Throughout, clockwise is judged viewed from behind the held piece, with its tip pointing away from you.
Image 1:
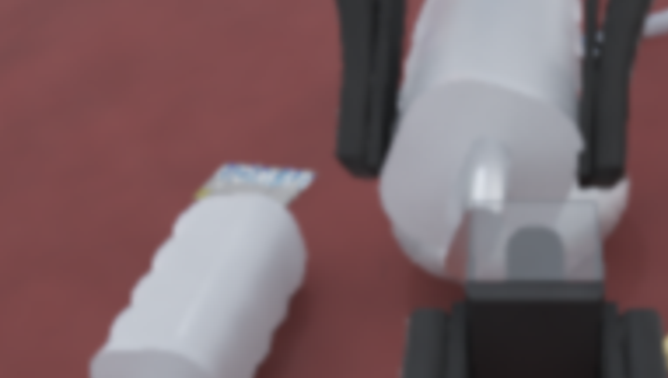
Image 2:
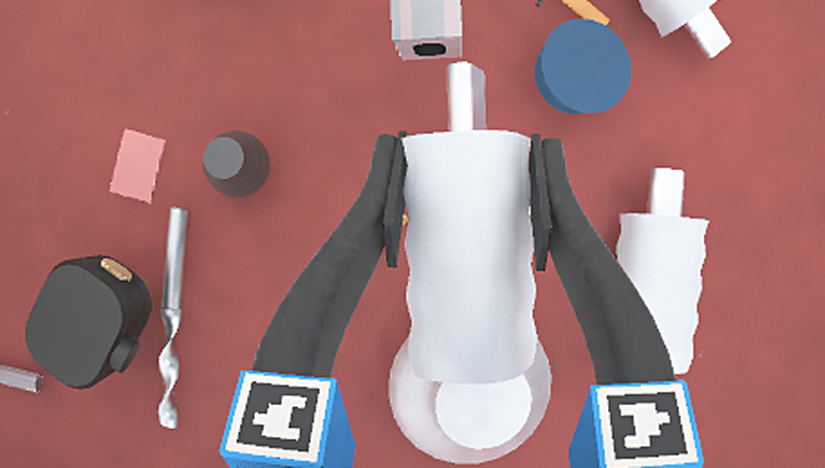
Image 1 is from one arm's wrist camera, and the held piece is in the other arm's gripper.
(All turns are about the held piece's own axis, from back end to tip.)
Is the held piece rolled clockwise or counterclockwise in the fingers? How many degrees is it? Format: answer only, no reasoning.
counterclockwise, 21.4°
